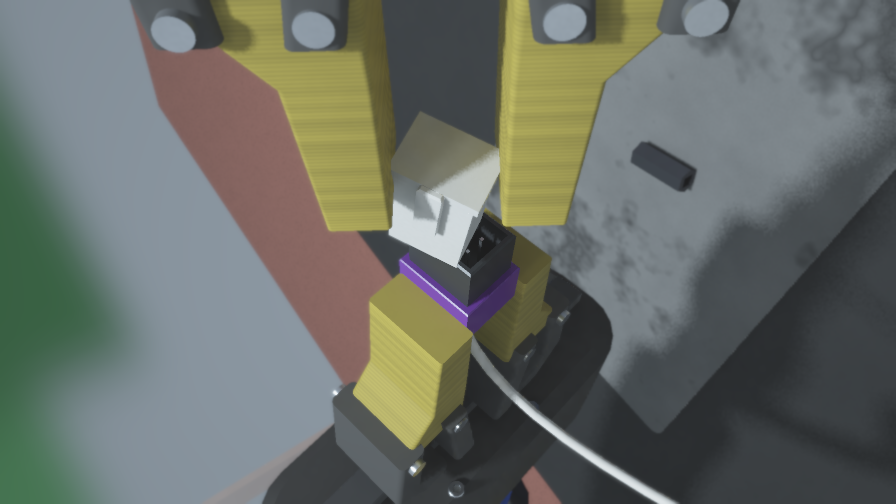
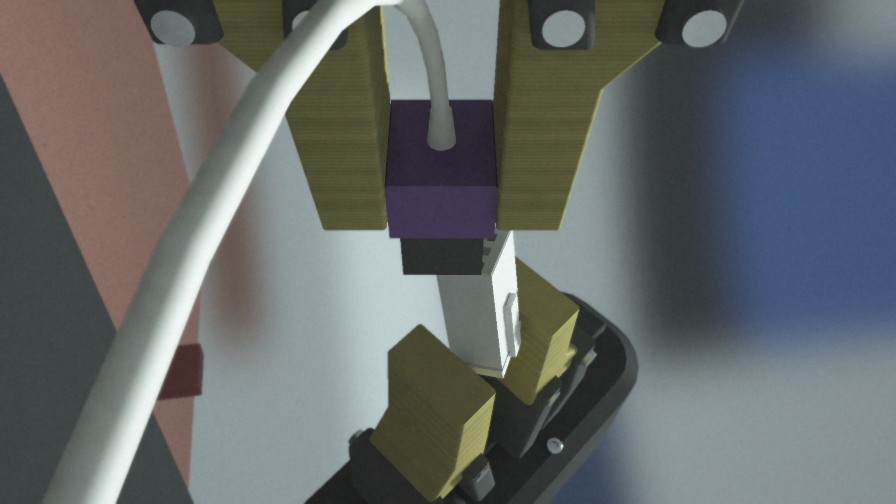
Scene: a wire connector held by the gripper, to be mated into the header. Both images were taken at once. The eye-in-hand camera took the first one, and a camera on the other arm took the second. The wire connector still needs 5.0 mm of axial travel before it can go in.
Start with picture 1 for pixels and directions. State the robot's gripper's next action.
Swing the wire connector's rear end 4° to the left and 13° further from the camera, pivoting on its tip. Turn it 18° clockwise, as seen from its rear end. Shift the wire connector 5.3 mm to the right and 3.3 mm further from the camera. Then push it straight in.
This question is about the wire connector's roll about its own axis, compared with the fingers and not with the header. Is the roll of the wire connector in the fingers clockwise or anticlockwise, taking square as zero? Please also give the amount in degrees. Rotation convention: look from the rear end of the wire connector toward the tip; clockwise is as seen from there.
27° clockwise
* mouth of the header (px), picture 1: (462,230)
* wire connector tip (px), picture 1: (435,228)
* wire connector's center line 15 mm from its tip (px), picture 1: (441,194)
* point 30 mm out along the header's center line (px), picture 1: (470,124)
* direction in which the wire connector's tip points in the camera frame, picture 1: [-0.09, 0.35, 0.93]
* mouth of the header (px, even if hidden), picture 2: (442,238)
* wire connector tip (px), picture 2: (474,247)
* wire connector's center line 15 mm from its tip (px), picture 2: (481,304)
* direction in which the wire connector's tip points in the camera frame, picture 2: [-0.12, -0.76, -0.64]
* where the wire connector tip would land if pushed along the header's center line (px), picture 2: (475,230)
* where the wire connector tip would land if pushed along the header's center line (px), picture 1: (434,242)
